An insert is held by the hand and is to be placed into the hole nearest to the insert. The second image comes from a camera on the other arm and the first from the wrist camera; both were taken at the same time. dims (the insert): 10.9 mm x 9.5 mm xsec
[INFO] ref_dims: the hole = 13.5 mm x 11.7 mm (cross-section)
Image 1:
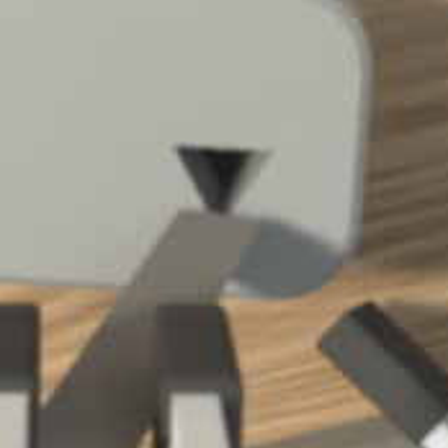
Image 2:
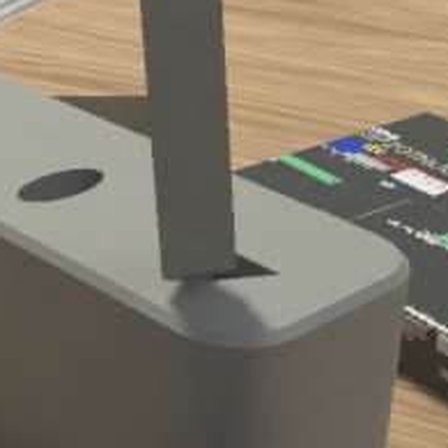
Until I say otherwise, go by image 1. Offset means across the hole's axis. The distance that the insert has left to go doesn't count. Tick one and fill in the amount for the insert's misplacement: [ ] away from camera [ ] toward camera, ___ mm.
Away from camera, 7.5 mm
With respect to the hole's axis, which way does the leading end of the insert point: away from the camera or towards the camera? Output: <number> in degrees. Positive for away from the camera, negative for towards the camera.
0
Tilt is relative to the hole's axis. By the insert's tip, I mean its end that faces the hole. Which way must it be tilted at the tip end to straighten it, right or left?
left
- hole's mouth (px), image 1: (221, 176)
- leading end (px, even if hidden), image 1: (219, 234)
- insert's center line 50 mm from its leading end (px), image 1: (144, 362)
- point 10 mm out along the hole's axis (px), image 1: (220, 196)
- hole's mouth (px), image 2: (229, 266)
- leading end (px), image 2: (194, 270)
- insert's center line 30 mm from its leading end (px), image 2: (180, 66)
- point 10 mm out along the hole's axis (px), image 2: (233, 205)
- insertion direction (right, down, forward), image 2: [0.02, 0.84, 0.54]
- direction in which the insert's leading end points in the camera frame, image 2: [0.11, 0.90, 0.43]
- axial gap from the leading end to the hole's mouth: 2.0 mm
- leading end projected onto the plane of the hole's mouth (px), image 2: (194, 283)
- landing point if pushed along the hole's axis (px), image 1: (219, 230)
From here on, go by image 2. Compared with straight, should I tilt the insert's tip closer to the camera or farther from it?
Farther from the camera.
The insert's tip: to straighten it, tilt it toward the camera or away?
Away, by 6°.
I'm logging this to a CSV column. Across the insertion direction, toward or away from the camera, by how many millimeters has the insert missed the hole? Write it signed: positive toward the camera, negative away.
5.6
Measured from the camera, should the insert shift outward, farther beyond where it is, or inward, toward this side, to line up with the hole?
Outward
